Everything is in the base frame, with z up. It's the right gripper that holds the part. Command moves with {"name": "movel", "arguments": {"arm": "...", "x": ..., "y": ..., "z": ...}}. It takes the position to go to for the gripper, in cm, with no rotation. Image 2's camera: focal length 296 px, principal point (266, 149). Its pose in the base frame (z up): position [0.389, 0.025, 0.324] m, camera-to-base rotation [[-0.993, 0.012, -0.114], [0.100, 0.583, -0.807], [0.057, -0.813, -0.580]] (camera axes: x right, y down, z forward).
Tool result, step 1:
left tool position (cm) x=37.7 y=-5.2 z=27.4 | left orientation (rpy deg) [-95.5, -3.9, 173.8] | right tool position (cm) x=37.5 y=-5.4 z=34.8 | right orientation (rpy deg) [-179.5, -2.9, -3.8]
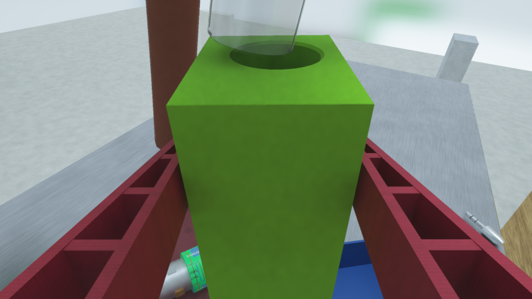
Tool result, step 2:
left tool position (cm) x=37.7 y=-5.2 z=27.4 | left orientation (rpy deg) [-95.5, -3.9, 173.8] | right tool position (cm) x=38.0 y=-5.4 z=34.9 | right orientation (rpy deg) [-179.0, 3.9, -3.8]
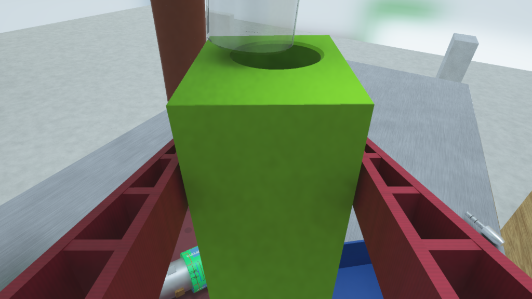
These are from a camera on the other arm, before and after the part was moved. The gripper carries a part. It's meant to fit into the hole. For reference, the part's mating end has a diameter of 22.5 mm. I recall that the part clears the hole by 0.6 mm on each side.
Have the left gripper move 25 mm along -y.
{"name": "movel", "arguments": {"arm": "left", "x": 37.7, "y": -7.7, "z": 27.4}}
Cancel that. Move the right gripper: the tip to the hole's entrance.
{"name": "movel", "arguments": {"arm": "right", "x": 37.3, "y": -5.4, "z": 34.6}}
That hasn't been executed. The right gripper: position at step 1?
x=37.5 y=-5.4 z=34.8
